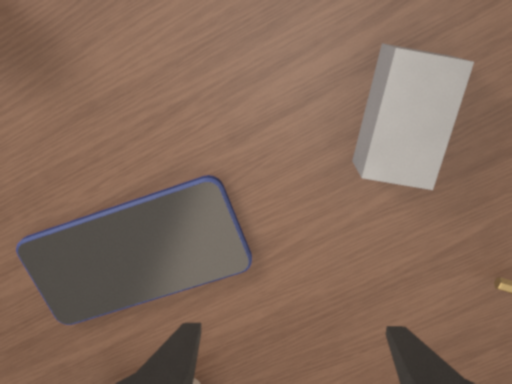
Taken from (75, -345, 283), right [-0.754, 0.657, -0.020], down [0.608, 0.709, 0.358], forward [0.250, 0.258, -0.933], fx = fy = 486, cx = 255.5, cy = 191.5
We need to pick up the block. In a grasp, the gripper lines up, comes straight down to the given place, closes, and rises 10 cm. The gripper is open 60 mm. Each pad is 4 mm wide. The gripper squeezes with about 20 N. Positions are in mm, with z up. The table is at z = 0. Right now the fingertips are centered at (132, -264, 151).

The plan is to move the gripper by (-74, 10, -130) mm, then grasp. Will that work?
Yes.

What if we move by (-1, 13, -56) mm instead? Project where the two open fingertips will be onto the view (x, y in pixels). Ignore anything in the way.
(240, 266) and (376, 268)

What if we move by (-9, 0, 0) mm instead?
(222, 311) and (409, 314)

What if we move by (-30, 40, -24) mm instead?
(340, 312) and (499, 315)
